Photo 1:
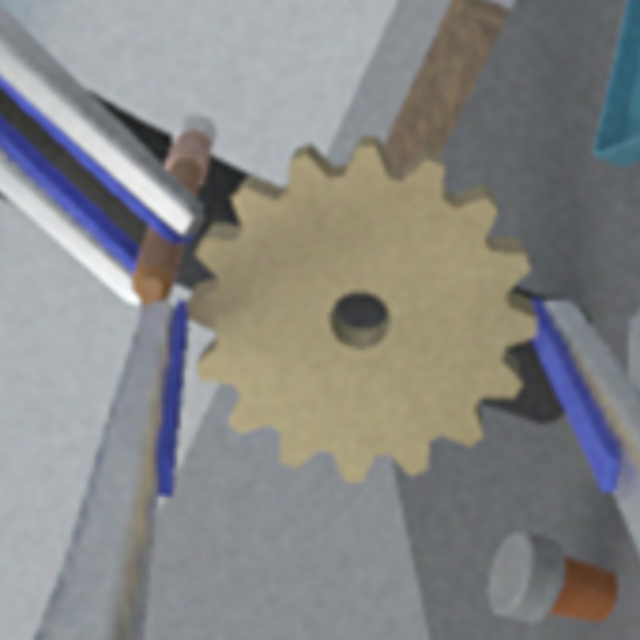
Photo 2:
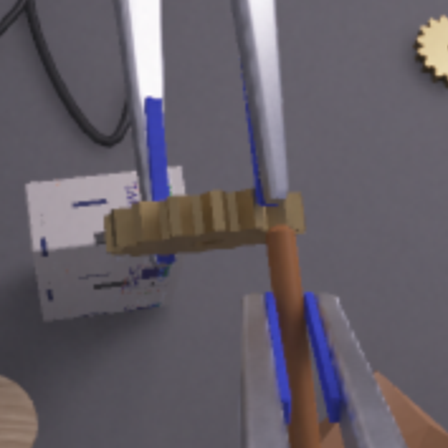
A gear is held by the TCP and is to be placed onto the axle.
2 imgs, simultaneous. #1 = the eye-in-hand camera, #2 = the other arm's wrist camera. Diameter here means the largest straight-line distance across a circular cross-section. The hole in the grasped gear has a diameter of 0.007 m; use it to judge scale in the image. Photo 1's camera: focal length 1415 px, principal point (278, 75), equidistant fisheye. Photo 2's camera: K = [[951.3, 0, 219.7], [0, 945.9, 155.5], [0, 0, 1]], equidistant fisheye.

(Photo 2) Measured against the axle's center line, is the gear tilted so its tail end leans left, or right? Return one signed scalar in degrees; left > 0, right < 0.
0
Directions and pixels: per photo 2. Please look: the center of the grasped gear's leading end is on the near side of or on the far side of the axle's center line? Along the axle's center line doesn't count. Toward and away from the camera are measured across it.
far side
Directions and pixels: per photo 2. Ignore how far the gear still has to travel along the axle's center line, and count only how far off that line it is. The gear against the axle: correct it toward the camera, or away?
toward the camera
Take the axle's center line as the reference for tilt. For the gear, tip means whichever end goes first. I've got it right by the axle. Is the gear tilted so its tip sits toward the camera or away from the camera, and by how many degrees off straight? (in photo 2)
Tip away from the camera, 7°
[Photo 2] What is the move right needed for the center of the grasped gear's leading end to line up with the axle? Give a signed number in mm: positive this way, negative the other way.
+13.9
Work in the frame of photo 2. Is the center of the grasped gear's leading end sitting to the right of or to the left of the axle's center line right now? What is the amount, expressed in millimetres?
left, 13.9 mm
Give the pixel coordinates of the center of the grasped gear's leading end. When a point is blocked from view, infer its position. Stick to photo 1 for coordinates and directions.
(363, 301)
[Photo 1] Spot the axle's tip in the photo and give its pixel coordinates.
(150, 289)
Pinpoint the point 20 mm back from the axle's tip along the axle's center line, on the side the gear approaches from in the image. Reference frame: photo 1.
(132, 352)
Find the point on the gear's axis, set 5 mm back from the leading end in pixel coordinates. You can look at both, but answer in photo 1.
(361, 314)
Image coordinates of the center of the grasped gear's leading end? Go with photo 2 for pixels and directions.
(206, 242)
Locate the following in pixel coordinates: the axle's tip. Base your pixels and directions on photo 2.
(279, 227)
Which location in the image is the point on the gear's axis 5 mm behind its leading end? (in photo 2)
(204, 218)
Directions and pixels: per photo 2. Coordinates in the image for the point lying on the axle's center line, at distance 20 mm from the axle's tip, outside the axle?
(266, 121)
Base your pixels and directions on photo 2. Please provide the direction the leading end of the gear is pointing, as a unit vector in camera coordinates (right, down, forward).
[0.11, 0.98, -0.19]
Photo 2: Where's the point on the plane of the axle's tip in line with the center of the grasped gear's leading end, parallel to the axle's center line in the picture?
(208, 258)
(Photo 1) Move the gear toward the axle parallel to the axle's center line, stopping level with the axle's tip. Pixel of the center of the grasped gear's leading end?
(362, 292)
